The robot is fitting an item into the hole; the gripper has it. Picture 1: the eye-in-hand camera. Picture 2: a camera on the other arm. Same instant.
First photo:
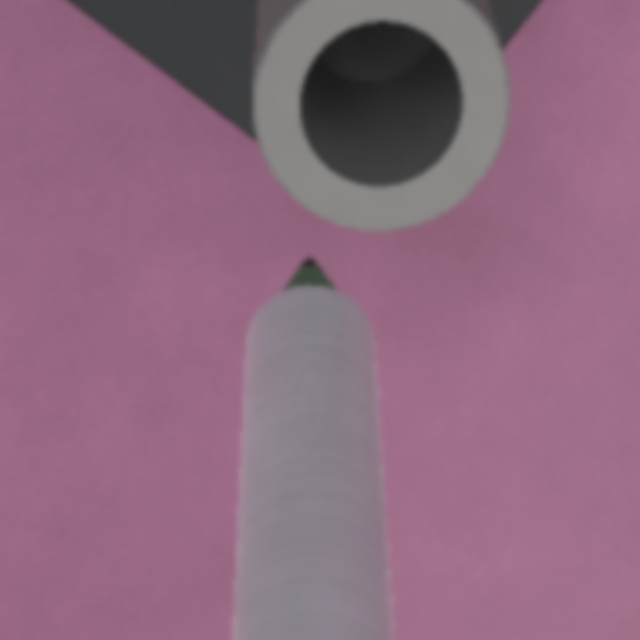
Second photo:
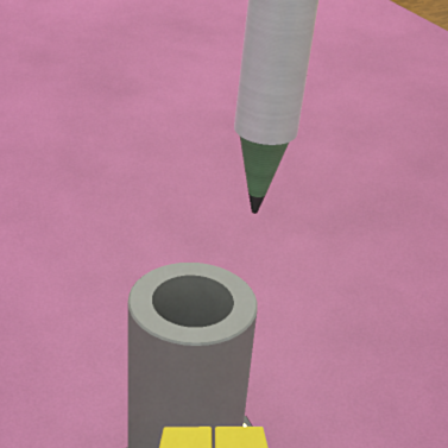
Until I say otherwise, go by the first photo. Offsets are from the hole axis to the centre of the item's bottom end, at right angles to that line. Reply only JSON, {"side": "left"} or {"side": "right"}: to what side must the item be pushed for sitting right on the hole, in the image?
{"side": "right"}
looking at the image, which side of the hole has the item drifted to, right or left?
left
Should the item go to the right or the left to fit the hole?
It should go to the right.
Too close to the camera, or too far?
Too far.
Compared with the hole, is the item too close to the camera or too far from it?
Too far
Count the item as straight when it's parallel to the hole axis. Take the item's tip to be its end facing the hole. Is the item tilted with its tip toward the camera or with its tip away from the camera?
It's tilted 3° with its tip toward the camera.
